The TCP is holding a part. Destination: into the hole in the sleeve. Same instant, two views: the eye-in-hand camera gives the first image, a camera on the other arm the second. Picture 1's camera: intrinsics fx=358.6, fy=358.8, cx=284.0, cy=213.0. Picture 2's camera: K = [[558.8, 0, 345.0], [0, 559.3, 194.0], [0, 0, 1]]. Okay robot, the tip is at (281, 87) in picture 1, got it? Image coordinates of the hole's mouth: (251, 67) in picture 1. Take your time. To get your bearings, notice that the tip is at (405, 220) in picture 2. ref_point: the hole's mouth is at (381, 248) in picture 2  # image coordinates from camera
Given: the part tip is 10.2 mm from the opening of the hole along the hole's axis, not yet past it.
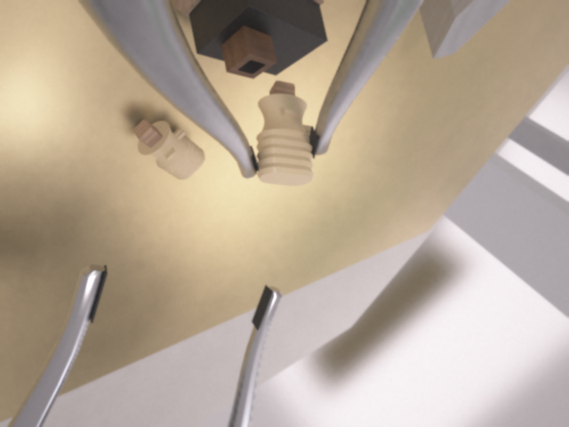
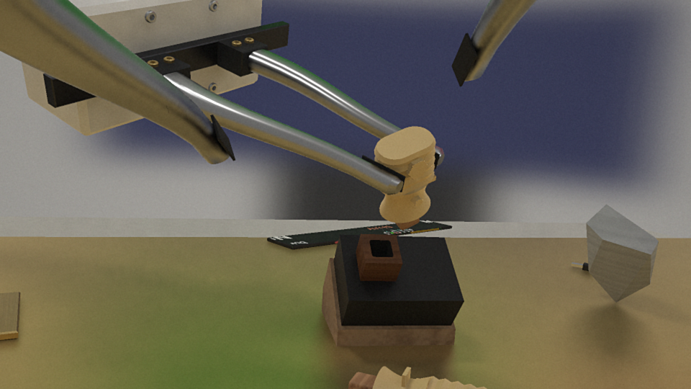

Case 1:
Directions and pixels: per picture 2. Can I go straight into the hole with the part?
No. Swing the part's back end 13° right and 6° to the far side, pivoting on its tip. Turn it 23° clockwise, as seen from its back end. Shift the part 5.3 mm left and 9.3 mm to the near side. Then push it straight in.
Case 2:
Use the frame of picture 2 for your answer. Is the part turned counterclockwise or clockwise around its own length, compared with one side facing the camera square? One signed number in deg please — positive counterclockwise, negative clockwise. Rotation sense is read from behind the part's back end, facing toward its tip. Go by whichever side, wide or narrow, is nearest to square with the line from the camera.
33
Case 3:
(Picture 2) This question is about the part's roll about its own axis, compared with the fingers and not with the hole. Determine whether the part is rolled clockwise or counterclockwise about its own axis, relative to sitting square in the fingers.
Clockwise
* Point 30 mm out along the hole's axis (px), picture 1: (266, 137)
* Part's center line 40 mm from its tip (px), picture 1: (285, 178)
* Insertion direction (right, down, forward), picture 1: [-0.21, -0.98, 0.08]
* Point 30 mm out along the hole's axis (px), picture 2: (398, 195)
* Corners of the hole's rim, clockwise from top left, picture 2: (369, 239), (390, 240), (393, 257), (372, 256)
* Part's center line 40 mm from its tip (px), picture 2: (405, 143)
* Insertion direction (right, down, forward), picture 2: [-0.16, 0.71, 0.69]
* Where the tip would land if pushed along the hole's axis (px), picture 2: (399, 236)
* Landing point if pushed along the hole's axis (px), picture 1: (276, 64)
